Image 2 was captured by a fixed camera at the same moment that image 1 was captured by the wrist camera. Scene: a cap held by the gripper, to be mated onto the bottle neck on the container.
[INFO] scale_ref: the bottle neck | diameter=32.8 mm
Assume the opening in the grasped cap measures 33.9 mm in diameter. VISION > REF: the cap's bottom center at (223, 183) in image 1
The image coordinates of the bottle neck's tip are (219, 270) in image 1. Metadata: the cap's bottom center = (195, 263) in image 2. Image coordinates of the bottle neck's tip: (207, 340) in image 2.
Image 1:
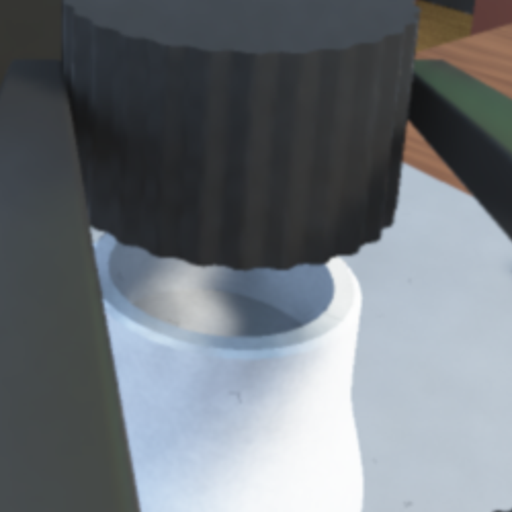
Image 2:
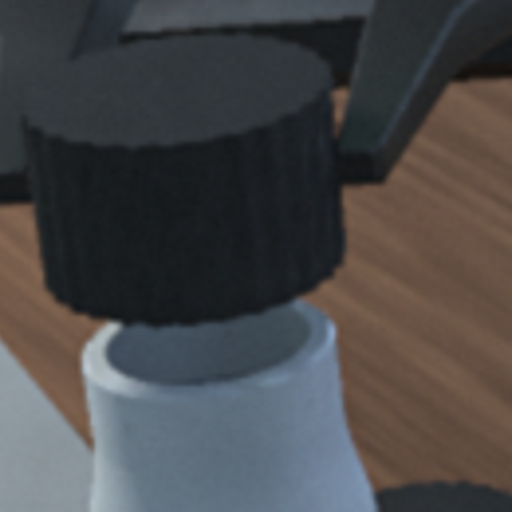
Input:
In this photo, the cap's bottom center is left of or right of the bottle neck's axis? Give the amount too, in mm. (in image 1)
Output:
0 mm
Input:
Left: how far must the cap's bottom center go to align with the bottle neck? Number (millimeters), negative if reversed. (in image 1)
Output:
0
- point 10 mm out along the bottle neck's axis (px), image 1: (224, 196)
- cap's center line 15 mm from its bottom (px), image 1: (230, 64)
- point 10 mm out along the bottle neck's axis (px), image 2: (198, 269)
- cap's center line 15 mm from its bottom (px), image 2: (182, 152)
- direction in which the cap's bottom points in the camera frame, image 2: [0.09, 0.86, 0.51]
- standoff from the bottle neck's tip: 11 mm
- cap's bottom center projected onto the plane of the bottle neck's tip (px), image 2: (206, 344)
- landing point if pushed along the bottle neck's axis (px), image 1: (217, 265)
